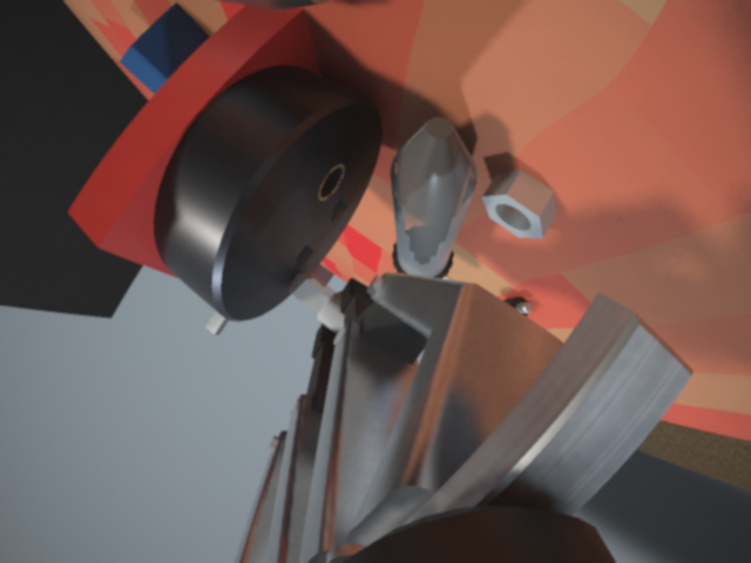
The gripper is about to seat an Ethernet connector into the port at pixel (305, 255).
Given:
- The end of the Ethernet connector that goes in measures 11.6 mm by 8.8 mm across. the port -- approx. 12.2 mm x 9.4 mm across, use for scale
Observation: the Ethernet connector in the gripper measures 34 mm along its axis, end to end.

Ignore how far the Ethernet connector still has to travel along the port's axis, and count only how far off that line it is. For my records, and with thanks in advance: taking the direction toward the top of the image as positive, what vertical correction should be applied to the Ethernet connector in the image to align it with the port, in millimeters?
+8.5 mm
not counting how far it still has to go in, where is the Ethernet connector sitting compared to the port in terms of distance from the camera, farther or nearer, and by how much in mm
farther, 6.4 mm
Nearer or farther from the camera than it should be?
farther
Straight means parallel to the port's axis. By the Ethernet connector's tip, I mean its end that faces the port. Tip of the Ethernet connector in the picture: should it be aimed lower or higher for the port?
lower
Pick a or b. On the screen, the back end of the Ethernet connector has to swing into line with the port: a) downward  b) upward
b
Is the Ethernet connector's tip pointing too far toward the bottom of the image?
No
